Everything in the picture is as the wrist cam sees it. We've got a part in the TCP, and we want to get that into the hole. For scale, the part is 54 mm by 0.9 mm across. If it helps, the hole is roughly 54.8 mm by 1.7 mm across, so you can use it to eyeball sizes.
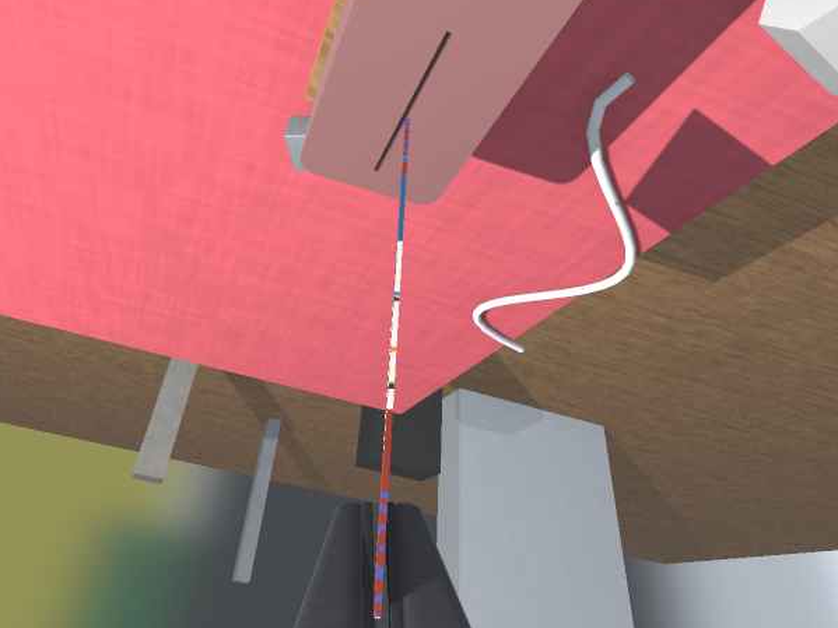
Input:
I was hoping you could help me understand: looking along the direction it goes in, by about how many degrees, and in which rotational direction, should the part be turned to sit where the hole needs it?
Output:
18.5° clockwise

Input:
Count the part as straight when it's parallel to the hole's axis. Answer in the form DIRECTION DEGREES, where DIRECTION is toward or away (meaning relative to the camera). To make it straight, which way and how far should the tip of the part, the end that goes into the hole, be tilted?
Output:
away 4.4

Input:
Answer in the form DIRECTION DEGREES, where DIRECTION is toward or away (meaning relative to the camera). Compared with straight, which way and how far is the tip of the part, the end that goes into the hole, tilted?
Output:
toward 4.4

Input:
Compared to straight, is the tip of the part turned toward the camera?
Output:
Yes
